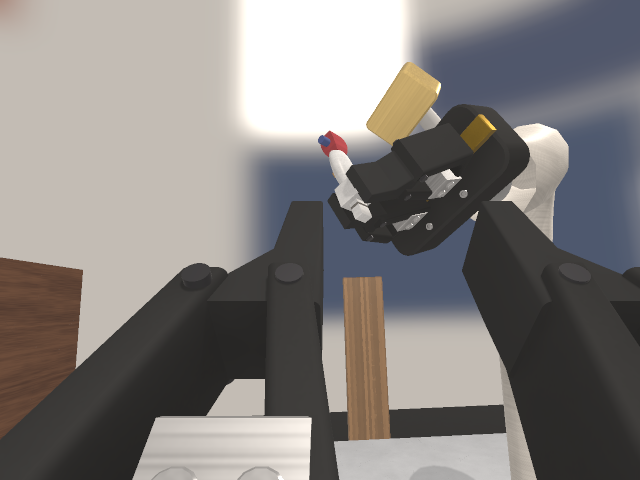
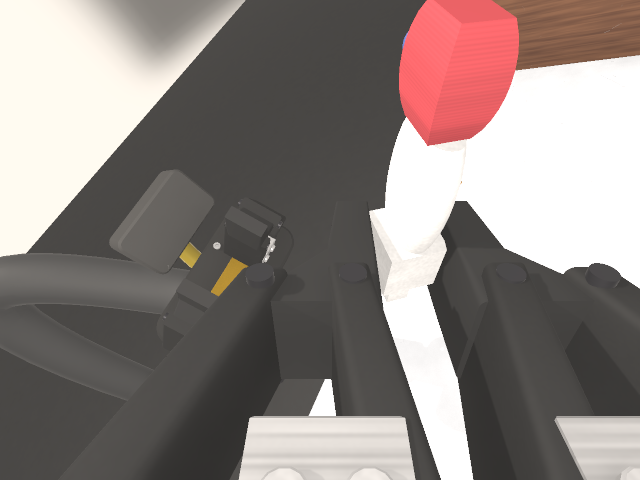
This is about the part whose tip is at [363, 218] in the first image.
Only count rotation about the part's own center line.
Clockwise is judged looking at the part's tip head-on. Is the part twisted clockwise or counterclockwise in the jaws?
Clockwise
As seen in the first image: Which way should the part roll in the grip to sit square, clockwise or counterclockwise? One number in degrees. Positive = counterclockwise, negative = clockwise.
+16
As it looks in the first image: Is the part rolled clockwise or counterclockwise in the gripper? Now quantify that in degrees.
Clockwise, 16 deg
